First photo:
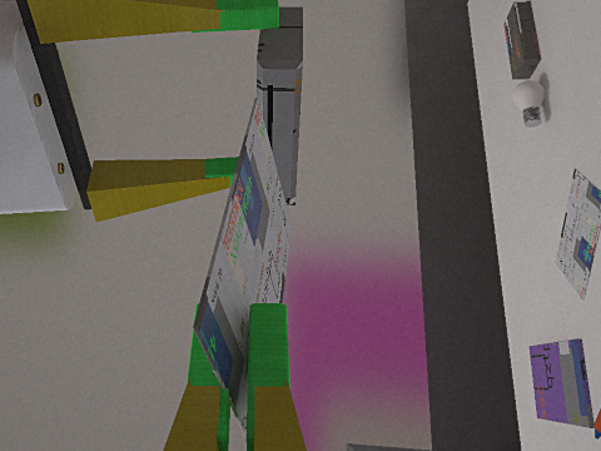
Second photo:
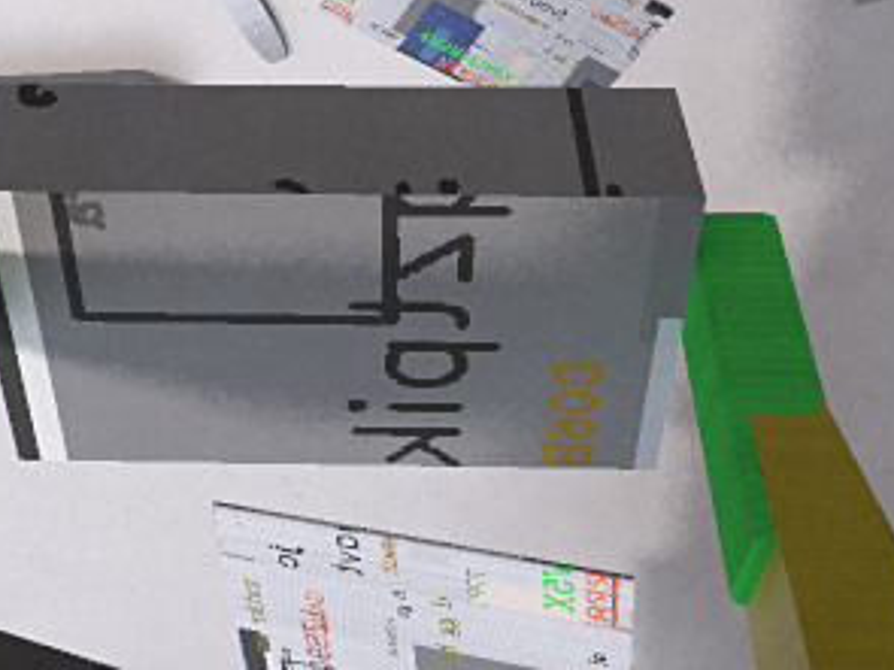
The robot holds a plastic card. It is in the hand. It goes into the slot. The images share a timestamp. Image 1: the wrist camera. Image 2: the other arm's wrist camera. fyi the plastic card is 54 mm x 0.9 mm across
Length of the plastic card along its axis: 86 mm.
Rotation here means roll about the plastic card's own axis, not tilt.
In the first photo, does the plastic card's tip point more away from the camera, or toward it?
Away

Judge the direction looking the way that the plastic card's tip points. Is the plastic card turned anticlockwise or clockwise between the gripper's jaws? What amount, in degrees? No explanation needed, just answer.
13.0 degrees anticlockwise
